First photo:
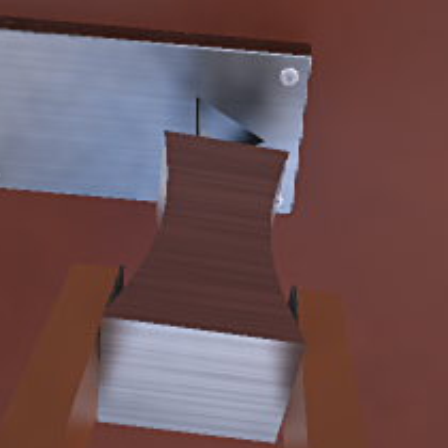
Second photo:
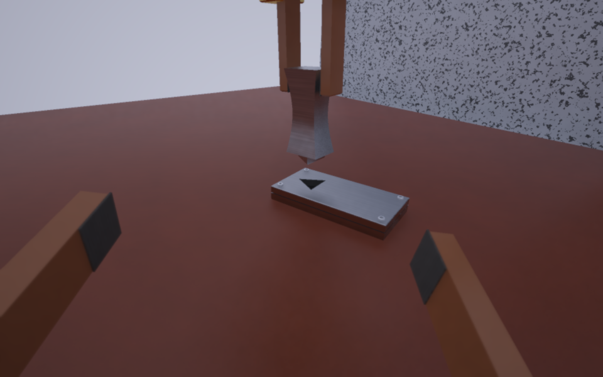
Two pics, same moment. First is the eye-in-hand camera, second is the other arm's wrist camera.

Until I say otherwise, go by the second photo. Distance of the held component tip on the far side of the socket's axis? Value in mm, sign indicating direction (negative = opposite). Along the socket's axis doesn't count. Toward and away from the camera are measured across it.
2
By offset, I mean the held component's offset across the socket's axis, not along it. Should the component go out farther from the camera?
No
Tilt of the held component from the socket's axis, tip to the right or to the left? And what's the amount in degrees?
Right, 2°
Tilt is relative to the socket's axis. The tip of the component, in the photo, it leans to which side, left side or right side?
right
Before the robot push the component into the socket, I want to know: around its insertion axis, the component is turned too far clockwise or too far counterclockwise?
Too far clockwise
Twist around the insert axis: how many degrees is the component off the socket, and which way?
6°, clockwise
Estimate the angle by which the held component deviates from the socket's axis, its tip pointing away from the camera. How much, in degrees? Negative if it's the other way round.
-1
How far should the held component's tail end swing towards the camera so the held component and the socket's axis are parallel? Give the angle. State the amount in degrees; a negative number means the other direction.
1
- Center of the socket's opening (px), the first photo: (219, 137)
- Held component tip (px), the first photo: (221, 171)
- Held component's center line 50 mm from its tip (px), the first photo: (206, 299)
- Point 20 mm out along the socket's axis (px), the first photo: (210, 170)
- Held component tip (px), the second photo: (310, 159)
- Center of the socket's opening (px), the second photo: (311, 182)
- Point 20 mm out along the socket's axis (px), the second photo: (312, 160)
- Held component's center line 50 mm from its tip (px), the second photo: (310, 96)
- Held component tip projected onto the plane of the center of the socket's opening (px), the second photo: (309, 181)
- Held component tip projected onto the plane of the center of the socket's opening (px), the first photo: (228, 138)
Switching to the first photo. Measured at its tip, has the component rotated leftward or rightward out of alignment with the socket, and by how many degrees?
Leftward, 2°
